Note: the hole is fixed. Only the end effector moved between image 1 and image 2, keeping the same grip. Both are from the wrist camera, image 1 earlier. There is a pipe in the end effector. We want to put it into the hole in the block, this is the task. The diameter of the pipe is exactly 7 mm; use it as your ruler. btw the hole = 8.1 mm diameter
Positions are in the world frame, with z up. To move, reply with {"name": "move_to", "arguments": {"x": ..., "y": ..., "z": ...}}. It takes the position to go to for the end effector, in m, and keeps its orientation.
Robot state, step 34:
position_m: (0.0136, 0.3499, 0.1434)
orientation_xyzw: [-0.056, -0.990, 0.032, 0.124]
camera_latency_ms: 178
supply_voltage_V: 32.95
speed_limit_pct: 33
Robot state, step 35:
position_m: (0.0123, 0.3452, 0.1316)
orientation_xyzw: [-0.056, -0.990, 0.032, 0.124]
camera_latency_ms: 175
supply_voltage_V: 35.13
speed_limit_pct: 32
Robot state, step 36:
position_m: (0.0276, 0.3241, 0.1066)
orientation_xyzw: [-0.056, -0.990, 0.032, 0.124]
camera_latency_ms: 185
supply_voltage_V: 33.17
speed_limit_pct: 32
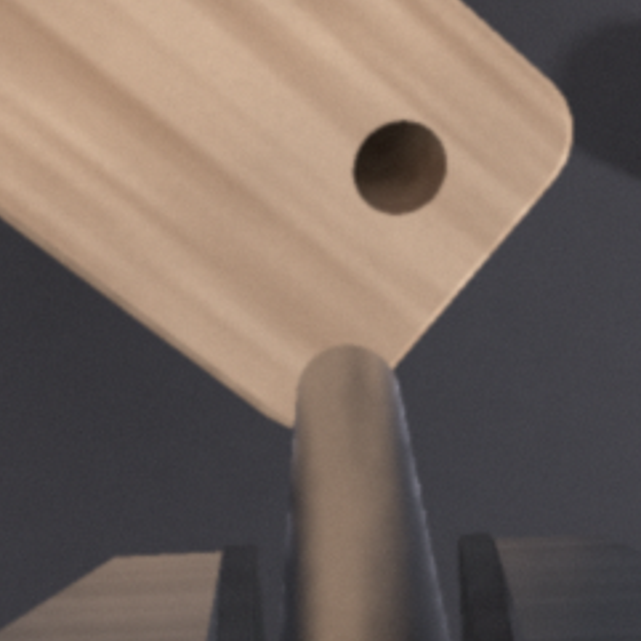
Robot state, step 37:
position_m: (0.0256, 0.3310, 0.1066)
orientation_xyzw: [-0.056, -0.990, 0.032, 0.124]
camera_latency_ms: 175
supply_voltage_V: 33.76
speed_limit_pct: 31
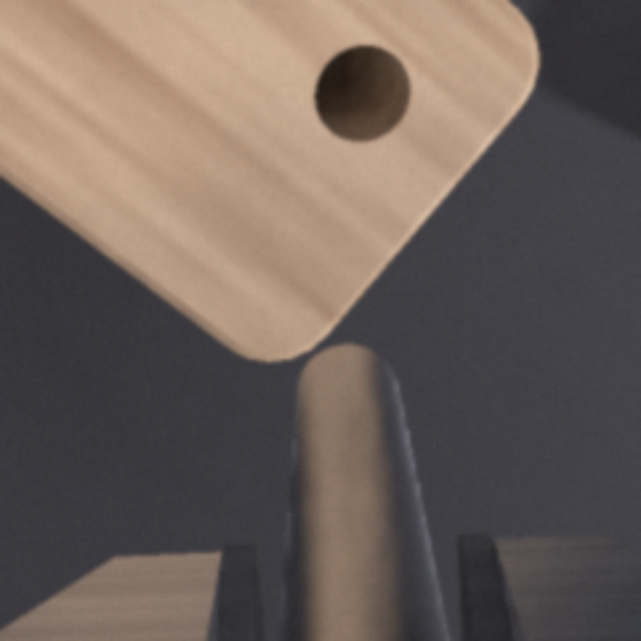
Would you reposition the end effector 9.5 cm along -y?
{"name": "move_to", "arguments": {"x": 0.0256, "y": 0.2360, "z": 0.1066}}
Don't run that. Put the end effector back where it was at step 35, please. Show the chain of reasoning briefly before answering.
Now at (0.0256, 0.3310, 0.1066)
Move by (-0.0133, 0.0142, 0.0250)
x: 0.0256 - 0.0133 = 0.0123
y: 0.3310 + 0.0142 = 0.3452
z: 0.1066 + 0.0250 = 0.1316
Answer: {"name": "move_to", "arguments": {"x": 0.0123, "y": 0.3452, "z": 0.1316}}
